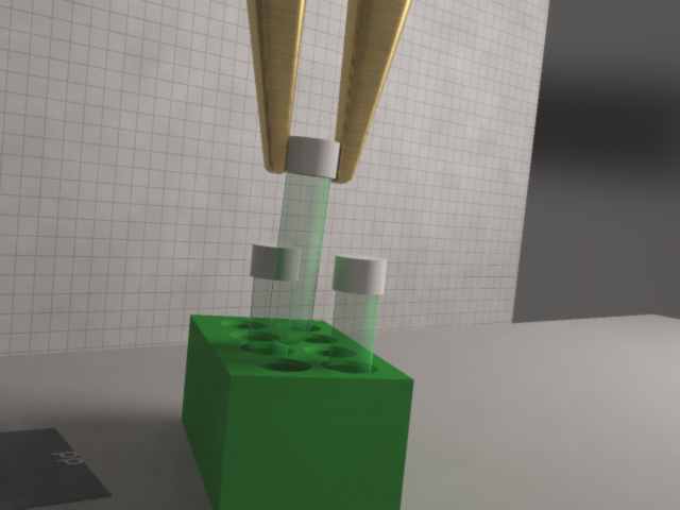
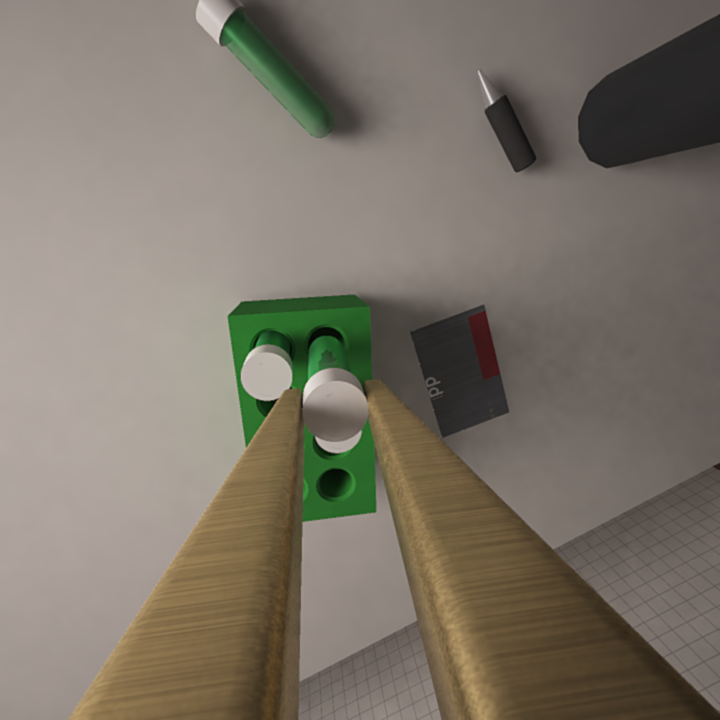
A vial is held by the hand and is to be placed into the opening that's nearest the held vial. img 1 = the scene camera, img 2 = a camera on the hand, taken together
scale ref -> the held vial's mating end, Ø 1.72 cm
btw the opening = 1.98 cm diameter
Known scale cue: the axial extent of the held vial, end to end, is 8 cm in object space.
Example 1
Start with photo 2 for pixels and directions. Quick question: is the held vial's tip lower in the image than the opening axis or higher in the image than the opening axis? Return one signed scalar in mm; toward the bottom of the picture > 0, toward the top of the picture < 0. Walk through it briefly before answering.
Tip at (325, 349), opening at (326, 346)
Gap along the axis ≈ 8.4 mm
Pushed straight in, it lands at (324, 345)
Its miss has a component of 0.7 px toward the top of the picture
Scale that way ≈ 1.86 px/mm
Offset = 0.7 / 1.86 = 0.4 mm
Final answer: -0.4
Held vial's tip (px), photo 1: (287, 343)
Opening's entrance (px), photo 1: (282, 364)
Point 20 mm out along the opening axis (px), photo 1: (287, 314)
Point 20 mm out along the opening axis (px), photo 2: (329, 356)
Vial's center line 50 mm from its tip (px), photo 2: (331, 381)
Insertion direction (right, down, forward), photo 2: [-0.14, -0.29, 0.95]
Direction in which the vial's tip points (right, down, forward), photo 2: [-0.10, -0.30, 0.95]
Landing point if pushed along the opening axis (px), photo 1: (285, 364)
